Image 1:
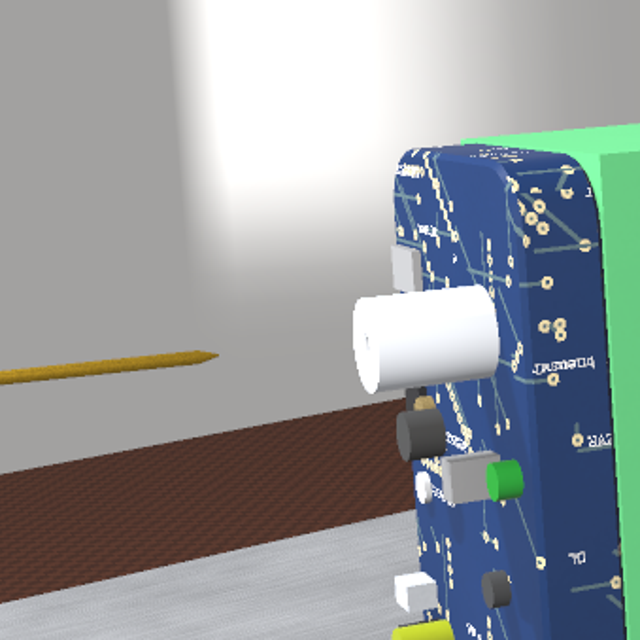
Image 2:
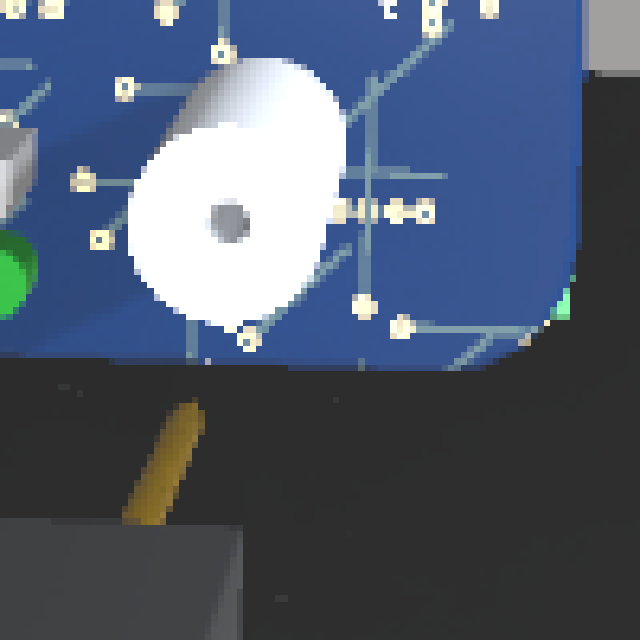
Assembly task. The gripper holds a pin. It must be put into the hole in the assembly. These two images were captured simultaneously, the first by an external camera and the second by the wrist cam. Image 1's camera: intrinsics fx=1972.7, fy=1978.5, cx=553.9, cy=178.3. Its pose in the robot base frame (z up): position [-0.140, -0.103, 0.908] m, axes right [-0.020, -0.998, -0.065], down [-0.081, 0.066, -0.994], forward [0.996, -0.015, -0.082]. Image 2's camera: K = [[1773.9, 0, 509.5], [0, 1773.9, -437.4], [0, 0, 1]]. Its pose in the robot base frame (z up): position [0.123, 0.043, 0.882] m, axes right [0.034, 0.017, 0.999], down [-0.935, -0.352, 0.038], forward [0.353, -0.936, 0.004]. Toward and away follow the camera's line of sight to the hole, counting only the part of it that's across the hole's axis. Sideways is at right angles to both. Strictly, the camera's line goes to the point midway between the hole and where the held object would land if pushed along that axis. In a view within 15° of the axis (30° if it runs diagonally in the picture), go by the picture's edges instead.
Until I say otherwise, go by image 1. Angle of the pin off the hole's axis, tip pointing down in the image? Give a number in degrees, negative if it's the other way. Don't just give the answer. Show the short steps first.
Tip at (219, 355)
20 mm back along its center line: (61, 371)
If it were straight, that would be at (62, 374)
The difference has a component of 3.0 px up in the image
At about 7.93 px/mm, that's 3.0 / 7.93 = 0.4 mm
Its tail end leans asin(0.4 / 20) = 1° that way, so its tip points down in the image
Answer: 1
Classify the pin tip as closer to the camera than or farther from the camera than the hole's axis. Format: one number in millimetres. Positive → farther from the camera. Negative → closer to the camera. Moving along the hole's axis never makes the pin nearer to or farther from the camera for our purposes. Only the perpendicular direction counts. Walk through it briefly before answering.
Image 1: tip at (219, 355), hole at (366, 345)
Image 2: tip at (194, 403), hole at (226, 224)
Let g be the gap along the axis, d the offset away from image 1's camera, and s the offset downward in image 1
s ≈ -1.2 mm
In image 1 it looks 19.0 mm out along the axis: 0.97 g + 0.26 d = 19.0
In image 2 it looks 8.7 mm out along the axis: 0.37 g - 0.8 d + 0.47 s = 8.7
Solving: g = 20.2 mm, d = -2.2 mm
Answer: -2.2
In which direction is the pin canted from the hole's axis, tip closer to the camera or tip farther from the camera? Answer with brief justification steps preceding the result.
If it were straight, the pin would be seen about 79° from end-on
It's seen about 84° from end-on
Its tail end leans 84 - 79 = 5° farther from the camera, so its tip points closer to the camera
Answer: Closer
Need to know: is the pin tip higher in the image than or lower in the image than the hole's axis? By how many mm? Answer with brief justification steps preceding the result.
Tip at (219, 355), hole at (366, 345)
Gap along the axis ≈ 20.3 mm
Pushed straight in, it lands at (369, 336)
Its miss has a component of 8.8 px up in the image
Scale that way ≈ 7.5 px/mm
Offset = 8.8 / 7.5 = 1.2 mm
Answer: 1.2 mm higher
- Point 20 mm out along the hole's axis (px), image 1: (218, 364)
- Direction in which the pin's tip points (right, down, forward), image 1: [0.96, -0.08, 0.27]
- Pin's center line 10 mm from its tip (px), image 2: (159, 480)
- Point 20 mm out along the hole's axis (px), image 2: (167, 359)
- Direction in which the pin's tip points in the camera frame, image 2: [-0.01, 0.10, 0.99]
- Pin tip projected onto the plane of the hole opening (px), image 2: (248, 258)
